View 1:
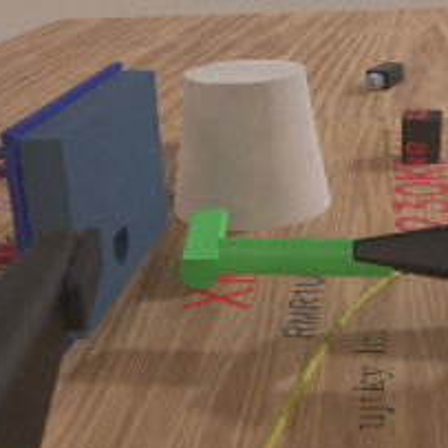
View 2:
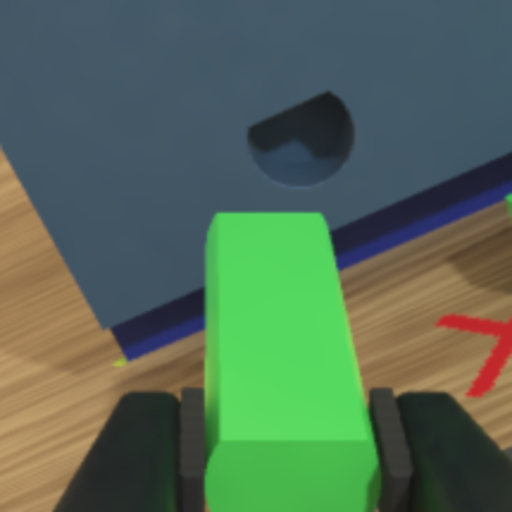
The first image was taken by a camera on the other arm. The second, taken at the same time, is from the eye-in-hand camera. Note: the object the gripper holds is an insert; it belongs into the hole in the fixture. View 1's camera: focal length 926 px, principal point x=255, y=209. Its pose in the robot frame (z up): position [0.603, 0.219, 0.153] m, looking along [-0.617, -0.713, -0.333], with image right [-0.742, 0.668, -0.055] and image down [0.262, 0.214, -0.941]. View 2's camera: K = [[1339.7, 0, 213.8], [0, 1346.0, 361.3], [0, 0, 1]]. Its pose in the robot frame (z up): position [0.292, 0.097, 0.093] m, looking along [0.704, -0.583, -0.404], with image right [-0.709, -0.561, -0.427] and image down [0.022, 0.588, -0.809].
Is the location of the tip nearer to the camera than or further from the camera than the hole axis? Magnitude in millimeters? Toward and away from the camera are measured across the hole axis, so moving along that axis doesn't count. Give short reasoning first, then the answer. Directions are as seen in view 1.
View 1: tip at x=221, y=251, hole at x=121, y=243
View 2: tip at x=268, y=245, hole at x=300, y=137
Let g be the gap along the axis, d the offset away from view 1's camera, and s the offset downward in view 1
s ≈ 2.4 mm
In view 1 it looks 35.3 mm out along the axis: 0.95 g + 0.31 d = 35.3
In view 2 it looks -7.1 mm across the axis (right is positive): 0.99 d - 0.17 s = -7.1
Solving: g = 39.4 mm, d = -6.8 mm
Answer: nearer, 6.8 mm
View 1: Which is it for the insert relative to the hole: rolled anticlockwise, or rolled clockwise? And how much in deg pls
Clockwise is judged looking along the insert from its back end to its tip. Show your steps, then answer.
Across its tip, its midline runs from x=221, y=269 to x=222, y=233
Matched to the hole, that would run from x=223, y=268 to x=220, y=234
So it's rolled about 25° clockwise
Answer: clockwise, 25 deg
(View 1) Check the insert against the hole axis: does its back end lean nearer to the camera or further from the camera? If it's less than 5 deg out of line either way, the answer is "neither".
neither
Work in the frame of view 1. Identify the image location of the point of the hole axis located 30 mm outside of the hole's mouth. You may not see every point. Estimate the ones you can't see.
x=200, y=244
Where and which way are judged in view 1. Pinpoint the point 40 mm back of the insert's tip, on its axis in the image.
x=334, y=252
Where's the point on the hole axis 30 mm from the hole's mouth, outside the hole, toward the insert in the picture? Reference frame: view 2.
x=313, y=201
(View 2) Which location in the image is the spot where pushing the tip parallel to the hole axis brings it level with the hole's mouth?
x=258, y=154
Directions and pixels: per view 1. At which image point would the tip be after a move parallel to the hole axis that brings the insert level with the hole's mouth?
x=115, y=250
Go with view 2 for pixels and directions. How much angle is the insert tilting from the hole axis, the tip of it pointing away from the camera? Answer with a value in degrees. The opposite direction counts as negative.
0
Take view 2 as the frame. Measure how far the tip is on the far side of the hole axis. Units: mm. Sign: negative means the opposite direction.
1.6
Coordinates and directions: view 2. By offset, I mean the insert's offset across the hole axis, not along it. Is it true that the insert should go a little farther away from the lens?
No
